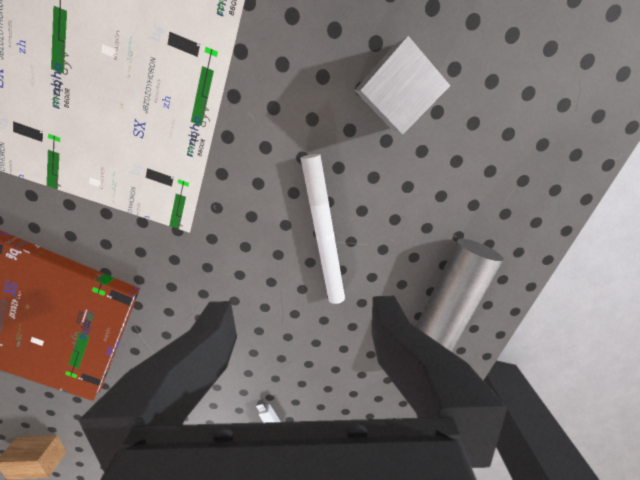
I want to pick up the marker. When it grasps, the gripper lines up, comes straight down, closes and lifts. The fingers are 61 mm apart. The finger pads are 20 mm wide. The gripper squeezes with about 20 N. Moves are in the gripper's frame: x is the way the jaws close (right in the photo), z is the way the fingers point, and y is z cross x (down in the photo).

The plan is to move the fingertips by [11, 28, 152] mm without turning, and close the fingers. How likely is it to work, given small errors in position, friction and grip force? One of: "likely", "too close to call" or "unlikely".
likely

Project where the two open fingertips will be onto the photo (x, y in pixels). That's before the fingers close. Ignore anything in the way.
[290, 237] and [358, 234]

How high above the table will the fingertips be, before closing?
8 mm
